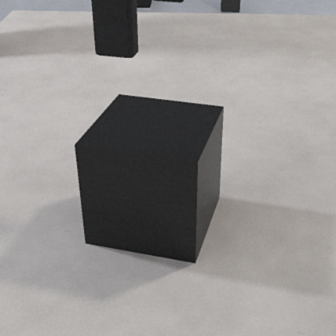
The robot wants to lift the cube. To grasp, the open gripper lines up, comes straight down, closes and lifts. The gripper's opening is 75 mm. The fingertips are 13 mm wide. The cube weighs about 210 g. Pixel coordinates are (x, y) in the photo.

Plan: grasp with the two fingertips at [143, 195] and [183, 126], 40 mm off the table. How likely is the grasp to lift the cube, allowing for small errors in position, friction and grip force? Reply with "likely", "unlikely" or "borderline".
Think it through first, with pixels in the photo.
Way in: clear.
The fingers overlap it by 22 mm from their tips.
Width at the pads: 61 mm
Once gripped, the pads press on it head-on.
Weight: about 210 g
Center of mass: [155, 174], 5 mm horizontally from the middle of where it's gripped
The pads can hold that.
Answer: likely
